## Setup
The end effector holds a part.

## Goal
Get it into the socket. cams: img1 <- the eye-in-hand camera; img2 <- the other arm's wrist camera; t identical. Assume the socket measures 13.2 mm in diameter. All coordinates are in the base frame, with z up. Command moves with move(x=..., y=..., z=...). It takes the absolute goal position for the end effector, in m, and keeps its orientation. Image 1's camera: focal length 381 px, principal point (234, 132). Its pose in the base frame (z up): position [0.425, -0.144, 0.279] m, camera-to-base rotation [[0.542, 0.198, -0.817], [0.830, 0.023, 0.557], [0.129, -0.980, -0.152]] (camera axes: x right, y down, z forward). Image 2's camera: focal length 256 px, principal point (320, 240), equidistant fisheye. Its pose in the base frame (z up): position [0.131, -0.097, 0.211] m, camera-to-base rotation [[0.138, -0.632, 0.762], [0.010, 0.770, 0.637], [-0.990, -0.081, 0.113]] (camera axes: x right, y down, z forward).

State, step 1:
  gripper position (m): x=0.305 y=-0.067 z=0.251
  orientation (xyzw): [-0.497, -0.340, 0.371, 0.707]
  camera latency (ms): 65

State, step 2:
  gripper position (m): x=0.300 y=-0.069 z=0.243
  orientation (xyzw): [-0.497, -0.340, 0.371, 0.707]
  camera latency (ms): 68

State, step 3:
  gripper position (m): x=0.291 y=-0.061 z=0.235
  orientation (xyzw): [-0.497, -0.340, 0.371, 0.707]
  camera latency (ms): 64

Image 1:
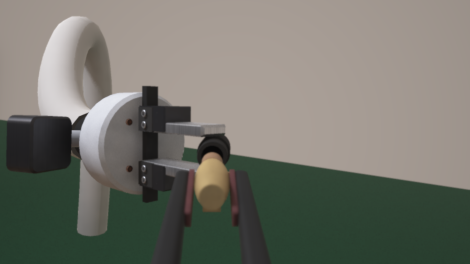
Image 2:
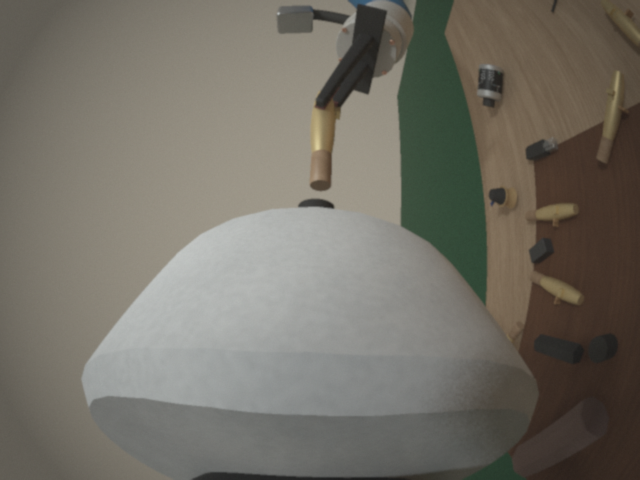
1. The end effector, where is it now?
x=0.291 y=-0.061 z=0.235
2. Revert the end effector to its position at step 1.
move(x=0.305, y=-0.067, z=0.251)
